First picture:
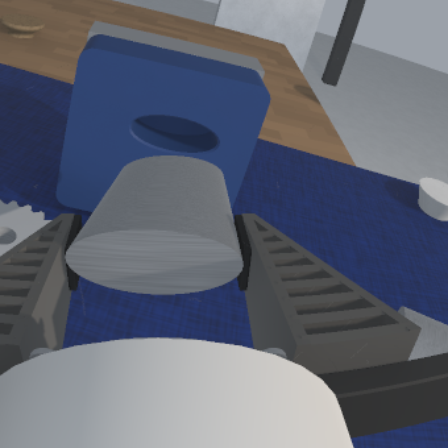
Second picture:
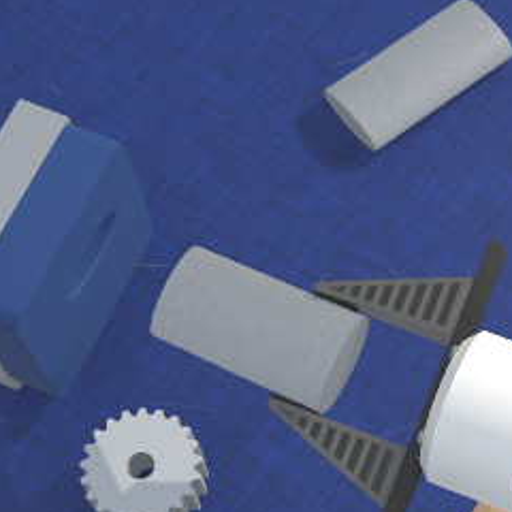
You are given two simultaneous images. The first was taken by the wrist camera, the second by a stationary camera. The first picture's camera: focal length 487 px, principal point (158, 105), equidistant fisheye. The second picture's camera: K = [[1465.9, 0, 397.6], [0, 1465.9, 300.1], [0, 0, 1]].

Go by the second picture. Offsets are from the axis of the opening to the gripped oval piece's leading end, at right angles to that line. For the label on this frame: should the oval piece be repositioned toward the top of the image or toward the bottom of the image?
Top
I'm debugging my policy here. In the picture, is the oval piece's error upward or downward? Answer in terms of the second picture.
Downward
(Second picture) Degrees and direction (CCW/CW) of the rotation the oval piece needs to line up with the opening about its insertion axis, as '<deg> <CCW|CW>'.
13 CW
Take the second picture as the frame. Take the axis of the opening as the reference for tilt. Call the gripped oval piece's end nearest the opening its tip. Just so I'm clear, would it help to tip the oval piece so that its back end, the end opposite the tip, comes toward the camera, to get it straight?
No
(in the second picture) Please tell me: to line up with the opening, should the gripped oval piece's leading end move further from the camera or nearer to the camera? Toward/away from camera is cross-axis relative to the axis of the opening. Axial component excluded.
Further
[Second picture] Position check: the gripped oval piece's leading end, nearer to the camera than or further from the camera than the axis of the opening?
Nearer
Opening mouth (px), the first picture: (174, 135)
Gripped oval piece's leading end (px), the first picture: (171, 175)
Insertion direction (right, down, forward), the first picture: [0.02, -0.39, 0.92]
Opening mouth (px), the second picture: (92, 253)
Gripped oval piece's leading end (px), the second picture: (175, 290)
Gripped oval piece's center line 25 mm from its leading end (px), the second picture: (221, 311)
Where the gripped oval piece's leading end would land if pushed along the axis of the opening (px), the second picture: (89, 256)
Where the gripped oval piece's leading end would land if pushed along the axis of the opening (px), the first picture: (171, 131)
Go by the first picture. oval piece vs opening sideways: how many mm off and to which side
1.7 mm, left
